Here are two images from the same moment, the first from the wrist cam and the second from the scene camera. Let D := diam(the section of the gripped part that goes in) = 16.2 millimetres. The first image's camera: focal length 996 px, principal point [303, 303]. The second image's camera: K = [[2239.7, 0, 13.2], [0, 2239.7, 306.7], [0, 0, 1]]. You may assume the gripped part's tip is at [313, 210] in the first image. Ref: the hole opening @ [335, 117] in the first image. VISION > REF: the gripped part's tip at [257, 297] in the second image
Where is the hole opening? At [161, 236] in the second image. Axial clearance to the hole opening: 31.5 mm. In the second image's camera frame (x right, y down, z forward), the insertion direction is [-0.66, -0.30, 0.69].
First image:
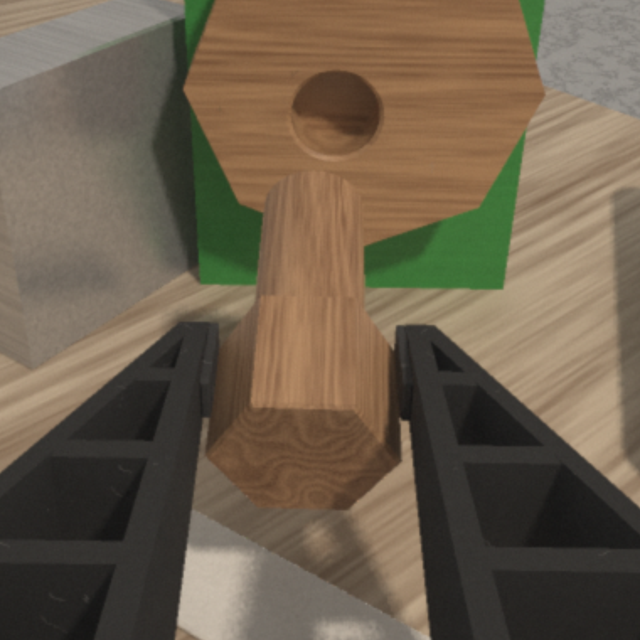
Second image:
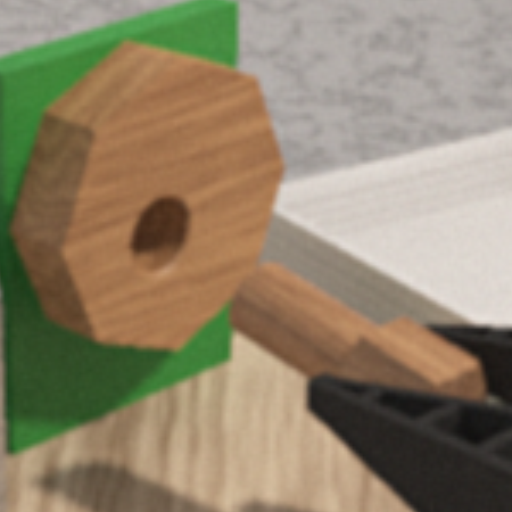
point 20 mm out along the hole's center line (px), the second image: [229, 263]
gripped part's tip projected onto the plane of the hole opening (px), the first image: [315, 130]

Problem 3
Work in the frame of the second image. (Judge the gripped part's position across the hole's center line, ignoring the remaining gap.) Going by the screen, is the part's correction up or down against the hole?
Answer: The correction is up on the screen.

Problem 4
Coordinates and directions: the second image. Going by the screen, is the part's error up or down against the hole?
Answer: The error is down on the screen.
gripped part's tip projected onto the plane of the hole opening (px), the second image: [148, 253]
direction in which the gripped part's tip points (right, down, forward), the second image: [-0.64, -0.46, 0.62]
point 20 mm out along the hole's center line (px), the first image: [336, 164]

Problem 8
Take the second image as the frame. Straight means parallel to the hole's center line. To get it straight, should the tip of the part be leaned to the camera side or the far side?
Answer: Lean it 5° to the far side.

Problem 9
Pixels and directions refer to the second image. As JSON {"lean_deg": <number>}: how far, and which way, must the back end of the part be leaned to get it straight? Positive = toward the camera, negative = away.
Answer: {"lean_deg": 5}

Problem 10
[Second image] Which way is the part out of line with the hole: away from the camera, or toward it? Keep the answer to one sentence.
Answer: It is out of line toward the camera.
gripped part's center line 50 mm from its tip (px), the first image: [303, 457]

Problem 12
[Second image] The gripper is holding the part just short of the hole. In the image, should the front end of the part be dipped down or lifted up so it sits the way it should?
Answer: down

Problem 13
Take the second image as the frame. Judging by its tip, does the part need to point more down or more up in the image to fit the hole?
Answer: down

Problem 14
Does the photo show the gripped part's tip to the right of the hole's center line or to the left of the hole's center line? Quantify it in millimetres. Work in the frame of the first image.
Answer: left, 4 mm

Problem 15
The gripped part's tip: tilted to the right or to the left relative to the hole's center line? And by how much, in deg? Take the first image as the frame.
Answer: right, 1°
